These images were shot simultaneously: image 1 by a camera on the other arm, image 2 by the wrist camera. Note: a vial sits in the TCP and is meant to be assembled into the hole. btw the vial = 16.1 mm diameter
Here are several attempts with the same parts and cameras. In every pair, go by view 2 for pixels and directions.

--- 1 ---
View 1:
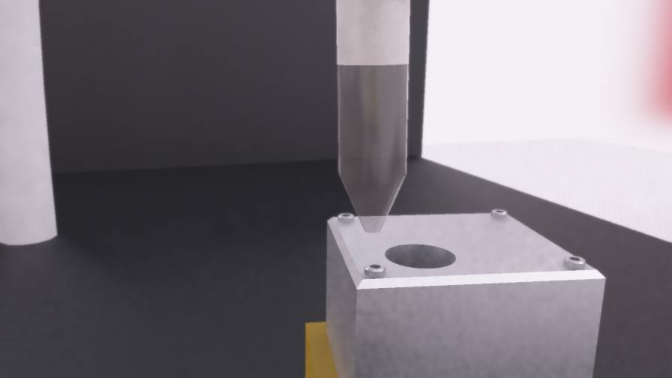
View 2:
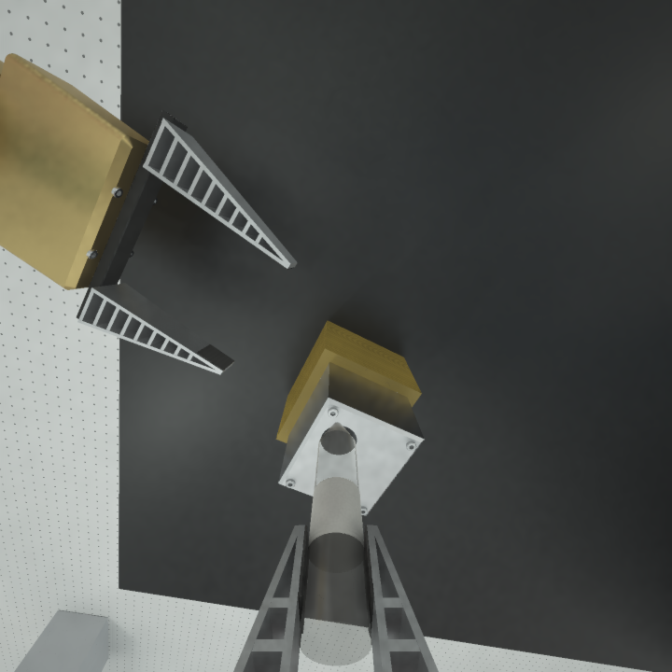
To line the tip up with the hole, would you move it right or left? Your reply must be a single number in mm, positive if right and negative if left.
0.7
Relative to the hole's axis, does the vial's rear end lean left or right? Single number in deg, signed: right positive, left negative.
-0.5
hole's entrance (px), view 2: [338, 440]

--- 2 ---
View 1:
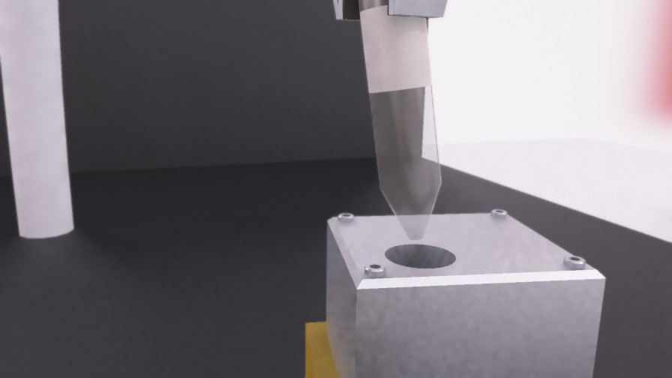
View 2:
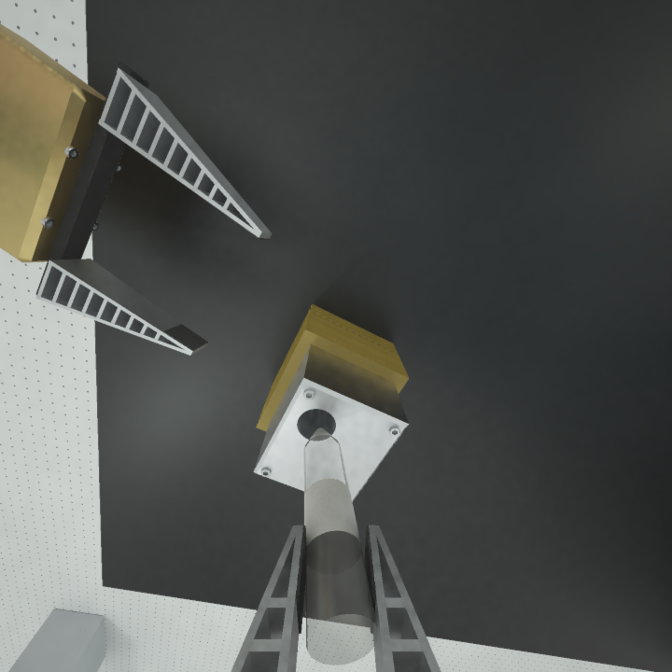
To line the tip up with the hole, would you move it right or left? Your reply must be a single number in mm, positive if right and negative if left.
-2.1
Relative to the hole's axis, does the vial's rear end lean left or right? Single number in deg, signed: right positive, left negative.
5.9
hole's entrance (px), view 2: [316, 425]

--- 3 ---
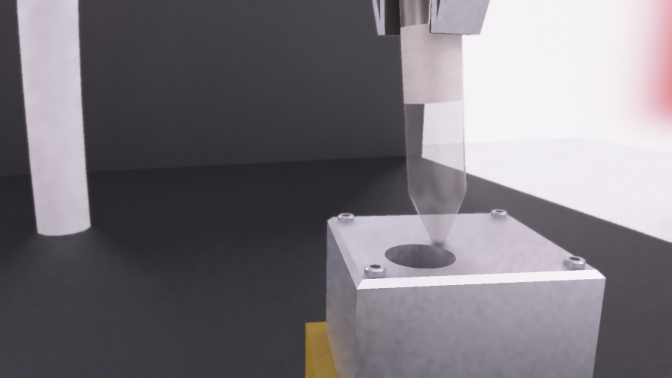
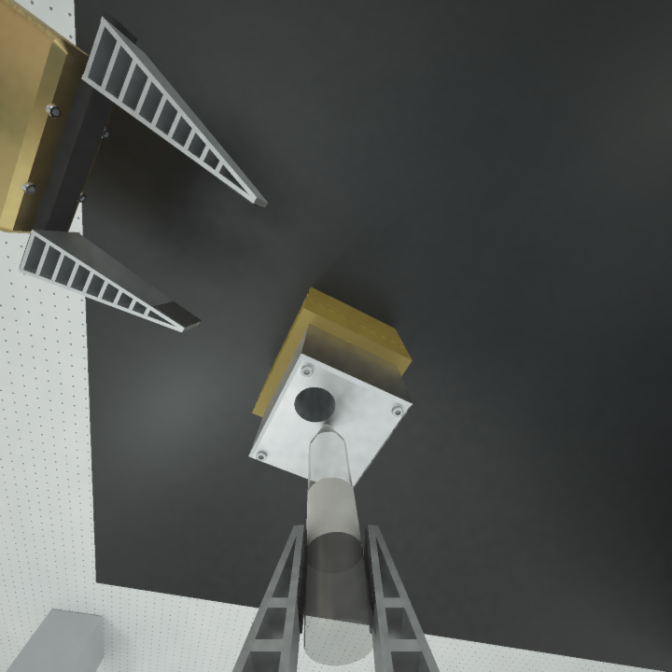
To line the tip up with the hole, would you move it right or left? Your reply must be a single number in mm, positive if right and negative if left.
-6.2
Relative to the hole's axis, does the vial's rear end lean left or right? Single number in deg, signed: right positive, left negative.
3.6
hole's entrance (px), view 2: [314, 405]

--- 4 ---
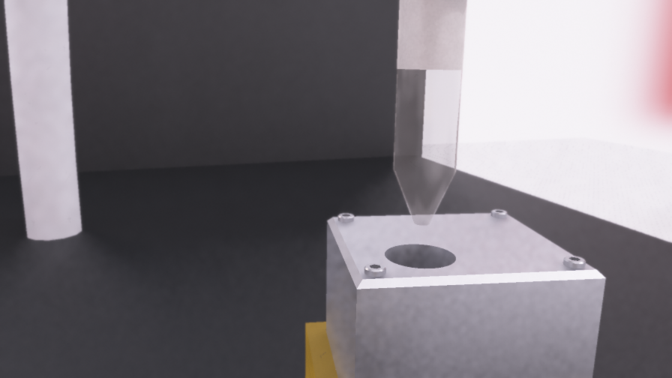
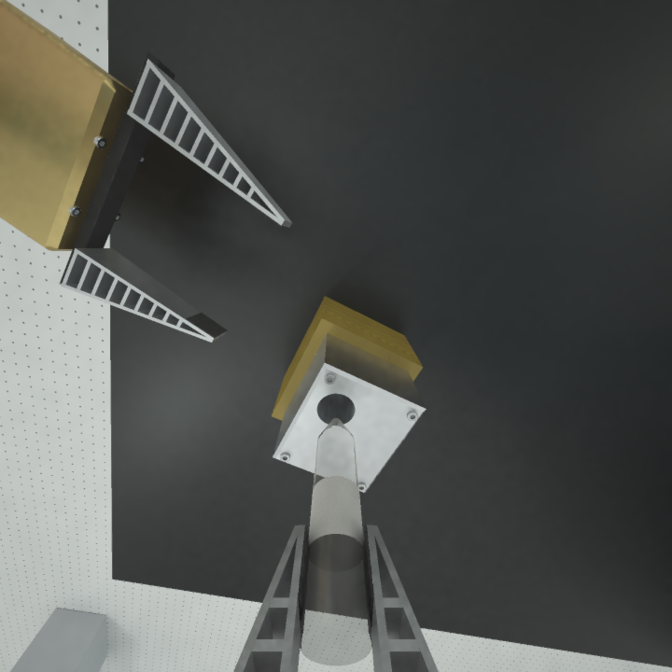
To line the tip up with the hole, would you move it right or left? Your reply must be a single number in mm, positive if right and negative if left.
0.0
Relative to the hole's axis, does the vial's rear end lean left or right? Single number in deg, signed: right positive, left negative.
0.0
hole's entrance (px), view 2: [336, 410]

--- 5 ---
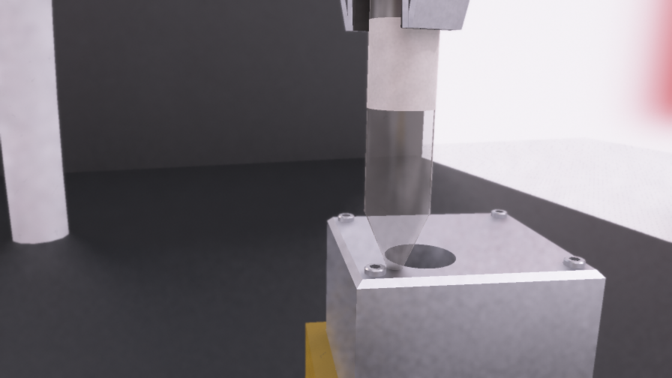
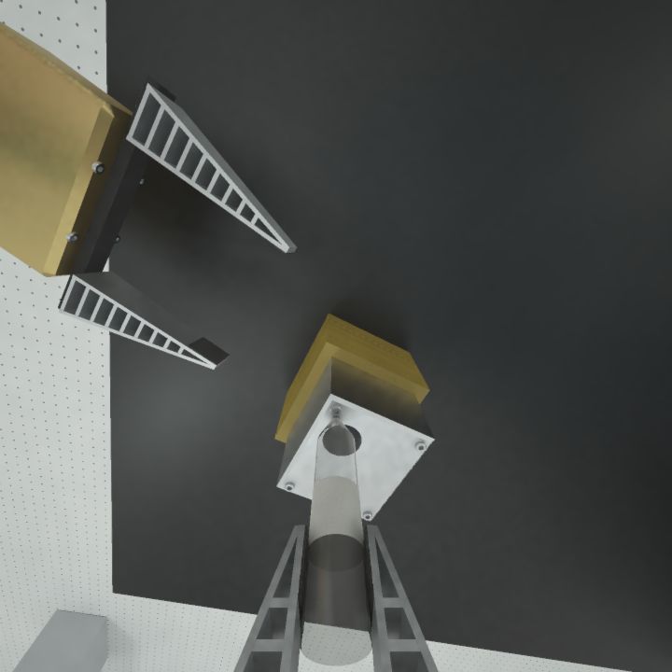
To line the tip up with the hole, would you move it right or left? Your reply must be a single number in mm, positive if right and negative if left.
2.8
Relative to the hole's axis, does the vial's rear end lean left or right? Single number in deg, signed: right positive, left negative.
0.0
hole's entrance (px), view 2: [342, 440]
